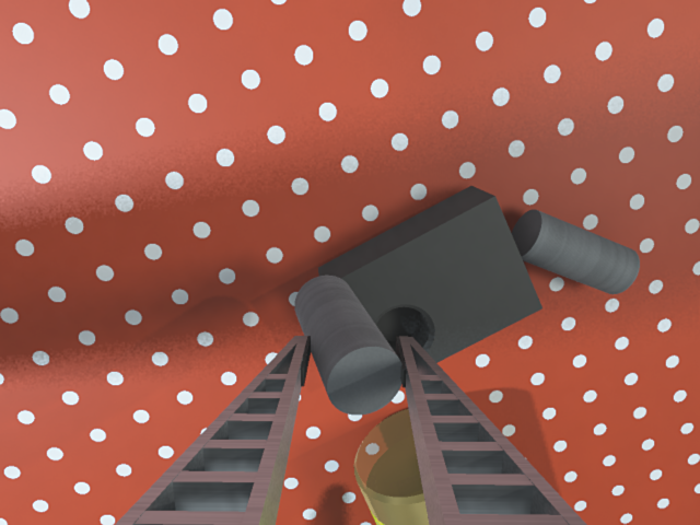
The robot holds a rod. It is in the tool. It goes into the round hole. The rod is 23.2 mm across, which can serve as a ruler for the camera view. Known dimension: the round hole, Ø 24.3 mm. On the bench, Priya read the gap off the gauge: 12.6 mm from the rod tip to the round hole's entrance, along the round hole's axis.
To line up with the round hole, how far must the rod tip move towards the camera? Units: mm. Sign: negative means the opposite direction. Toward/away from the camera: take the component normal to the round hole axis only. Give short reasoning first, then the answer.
Leading end at (324, 303), round hole at (402, 334)
Gap along the axis ≈ 12.6 mm
Pushed straight in, it lands at (322, 291)
Its miss has a component of 65.6 px closer to the camera
Scale that way ≈ 2.18 px/mm
Offset = 65.6 / 2.18 = 30.1 mm
Answer: -30.1
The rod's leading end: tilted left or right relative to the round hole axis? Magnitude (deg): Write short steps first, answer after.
Leading end at (324, 303)
50 mm back along its center line: (363, 377)
If it were straight, that would be at (332, 370)
The difference has a component of 26.7 px right
At about 3.47 px/mm, that's 26.7 / 3.47 = 7.7 mm
Its tail end leans asin(7.7 / 50) = 9° that way, so its leading end points left
Answer: Left, 9°
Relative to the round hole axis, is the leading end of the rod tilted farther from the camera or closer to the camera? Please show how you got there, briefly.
If it were straight, the rod would be seen about 23° from end-on
It's seen about 29° from end-on
Its tail end leans 29 - 23 = 6° farther from the camera, so its leading end points closer to the camera
Answer: Closer
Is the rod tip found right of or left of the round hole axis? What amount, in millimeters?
Left, 26.5 mm
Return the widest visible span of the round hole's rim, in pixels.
56 px
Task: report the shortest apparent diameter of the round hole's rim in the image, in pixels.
50 px
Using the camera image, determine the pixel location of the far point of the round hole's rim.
(409, 358)
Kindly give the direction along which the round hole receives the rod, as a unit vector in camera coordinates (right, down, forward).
[-0.10, -0.30, 0.95]
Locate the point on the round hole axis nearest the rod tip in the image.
(409, 348)
